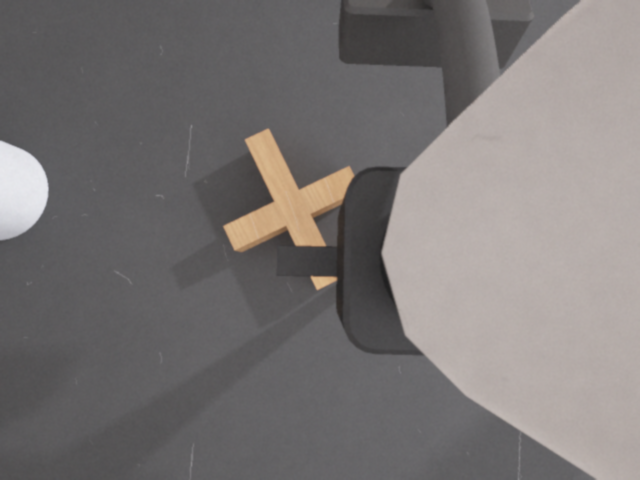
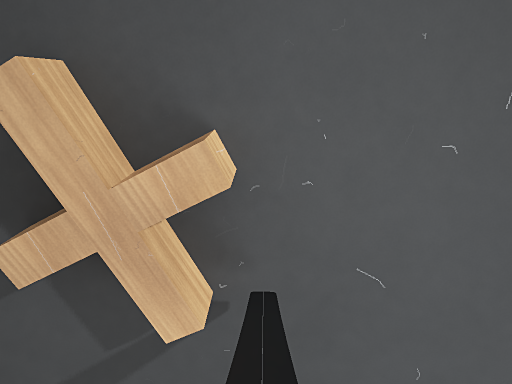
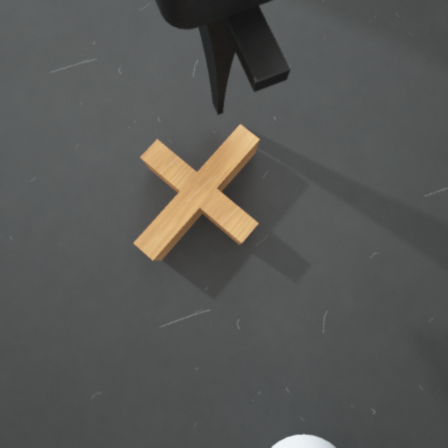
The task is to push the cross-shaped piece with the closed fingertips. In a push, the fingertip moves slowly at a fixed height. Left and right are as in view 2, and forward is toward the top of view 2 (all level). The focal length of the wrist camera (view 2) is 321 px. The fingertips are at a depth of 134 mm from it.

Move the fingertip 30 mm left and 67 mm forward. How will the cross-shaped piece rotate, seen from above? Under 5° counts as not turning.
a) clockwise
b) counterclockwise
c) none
b

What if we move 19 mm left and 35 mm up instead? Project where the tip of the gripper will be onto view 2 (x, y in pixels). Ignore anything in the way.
[202, 365]
